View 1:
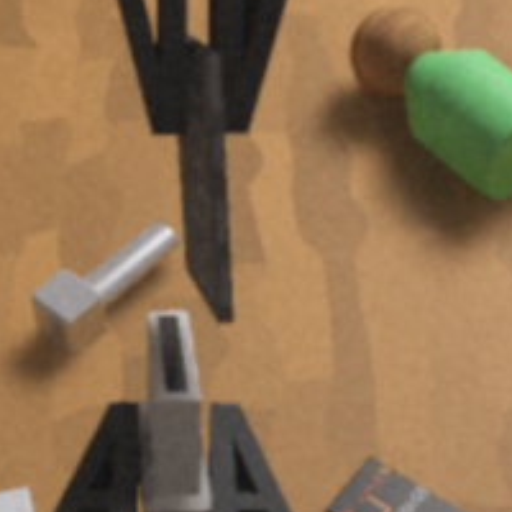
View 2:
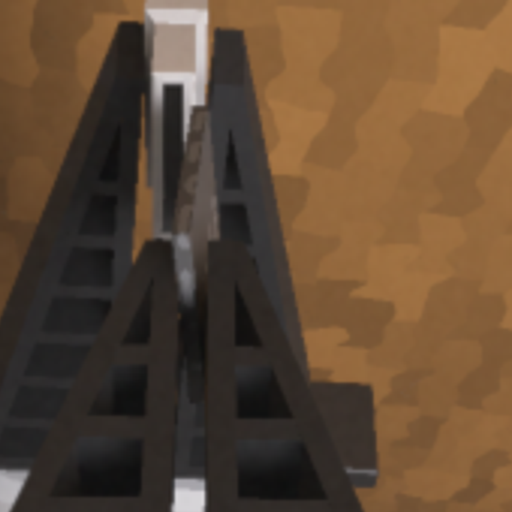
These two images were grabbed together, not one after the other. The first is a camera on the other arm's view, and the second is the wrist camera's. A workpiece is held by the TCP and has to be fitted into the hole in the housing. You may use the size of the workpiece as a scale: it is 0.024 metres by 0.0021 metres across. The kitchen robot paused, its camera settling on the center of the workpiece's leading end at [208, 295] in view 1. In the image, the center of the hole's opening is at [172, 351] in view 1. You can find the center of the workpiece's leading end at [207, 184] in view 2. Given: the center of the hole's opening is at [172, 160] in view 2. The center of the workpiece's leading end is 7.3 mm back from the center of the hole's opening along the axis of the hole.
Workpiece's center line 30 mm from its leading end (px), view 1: [194, 58]
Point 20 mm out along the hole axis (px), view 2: [168, 248]
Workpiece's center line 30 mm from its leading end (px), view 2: [190, 312]
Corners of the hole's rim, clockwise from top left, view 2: [162, 82], [184, 83], [182, 233], [161, 232]
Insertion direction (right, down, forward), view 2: [-0.02, -0.60, 0.80]
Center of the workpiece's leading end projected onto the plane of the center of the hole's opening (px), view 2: [207, 154]
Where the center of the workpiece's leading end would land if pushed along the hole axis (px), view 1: [207, 346]
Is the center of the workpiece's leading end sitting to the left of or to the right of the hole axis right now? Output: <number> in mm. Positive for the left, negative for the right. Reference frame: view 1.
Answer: -5
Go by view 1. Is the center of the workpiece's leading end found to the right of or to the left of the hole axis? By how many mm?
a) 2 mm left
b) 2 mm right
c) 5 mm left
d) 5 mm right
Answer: d
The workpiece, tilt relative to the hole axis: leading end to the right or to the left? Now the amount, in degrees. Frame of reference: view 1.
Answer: Right, 4°
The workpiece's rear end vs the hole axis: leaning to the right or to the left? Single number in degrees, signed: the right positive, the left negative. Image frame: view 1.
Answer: -4
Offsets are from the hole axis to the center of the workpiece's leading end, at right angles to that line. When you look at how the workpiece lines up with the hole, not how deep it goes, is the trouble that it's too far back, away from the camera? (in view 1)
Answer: Yes
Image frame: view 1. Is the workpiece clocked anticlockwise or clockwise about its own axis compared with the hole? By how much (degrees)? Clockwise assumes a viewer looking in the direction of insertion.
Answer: Anticlockwise, 6°
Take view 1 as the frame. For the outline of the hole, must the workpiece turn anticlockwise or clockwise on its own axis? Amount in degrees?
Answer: Clockwise, 6°
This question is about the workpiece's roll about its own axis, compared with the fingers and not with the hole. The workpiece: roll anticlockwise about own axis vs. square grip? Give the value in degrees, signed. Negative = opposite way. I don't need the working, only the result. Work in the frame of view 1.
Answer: 6
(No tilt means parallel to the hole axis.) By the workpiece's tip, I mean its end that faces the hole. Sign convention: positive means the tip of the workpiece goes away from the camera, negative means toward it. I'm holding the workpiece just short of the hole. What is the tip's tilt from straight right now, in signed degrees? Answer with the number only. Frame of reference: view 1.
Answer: -4
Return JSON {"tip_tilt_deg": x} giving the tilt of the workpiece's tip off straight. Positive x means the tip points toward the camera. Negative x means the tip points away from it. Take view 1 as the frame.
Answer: {"tip_tilt_deg": 4}
